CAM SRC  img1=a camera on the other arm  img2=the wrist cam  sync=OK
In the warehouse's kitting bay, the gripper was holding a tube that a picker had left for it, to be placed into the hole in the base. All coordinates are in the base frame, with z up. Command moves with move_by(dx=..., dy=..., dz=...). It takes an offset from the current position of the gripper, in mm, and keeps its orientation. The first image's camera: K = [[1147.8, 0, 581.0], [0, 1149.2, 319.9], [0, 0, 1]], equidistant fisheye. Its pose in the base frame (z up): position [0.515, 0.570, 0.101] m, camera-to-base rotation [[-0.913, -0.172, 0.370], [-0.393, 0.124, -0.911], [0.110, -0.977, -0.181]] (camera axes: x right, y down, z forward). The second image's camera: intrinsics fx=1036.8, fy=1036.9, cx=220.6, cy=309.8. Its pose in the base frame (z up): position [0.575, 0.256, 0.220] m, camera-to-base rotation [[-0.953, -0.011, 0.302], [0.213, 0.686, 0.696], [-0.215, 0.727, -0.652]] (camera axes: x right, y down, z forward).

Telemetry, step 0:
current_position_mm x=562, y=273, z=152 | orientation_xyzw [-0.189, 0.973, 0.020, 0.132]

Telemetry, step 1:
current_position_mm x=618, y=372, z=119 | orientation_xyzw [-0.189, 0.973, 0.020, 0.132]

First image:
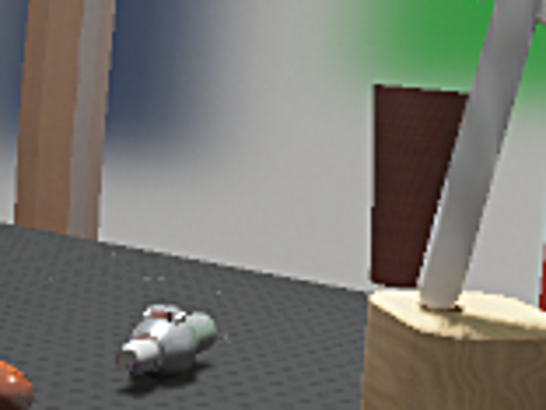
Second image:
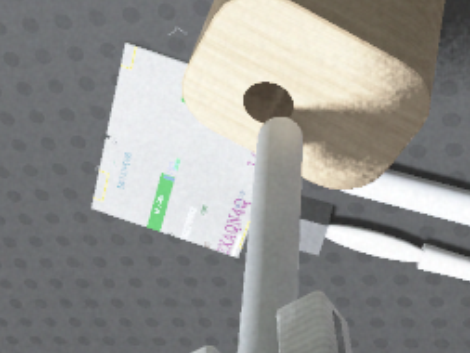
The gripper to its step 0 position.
move_by(dx=-56, dy=-99, dz=33)
